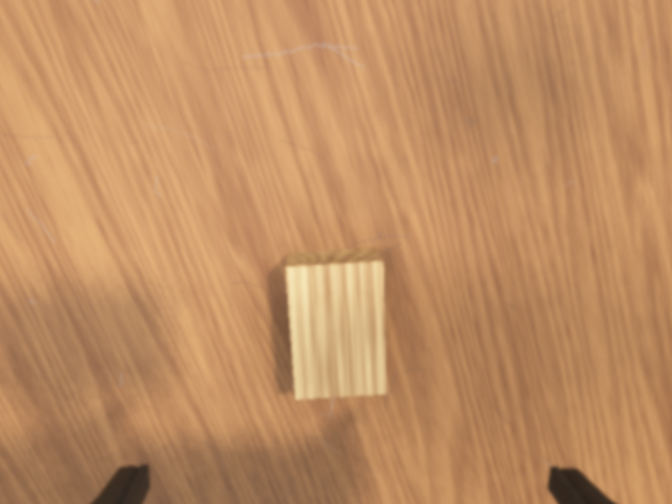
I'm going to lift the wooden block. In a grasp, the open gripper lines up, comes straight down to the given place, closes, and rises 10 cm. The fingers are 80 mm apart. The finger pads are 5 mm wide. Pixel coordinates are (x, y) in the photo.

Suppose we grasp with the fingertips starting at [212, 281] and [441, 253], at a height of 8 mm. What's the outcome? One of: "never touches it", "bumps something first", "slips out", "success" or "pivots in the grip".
success
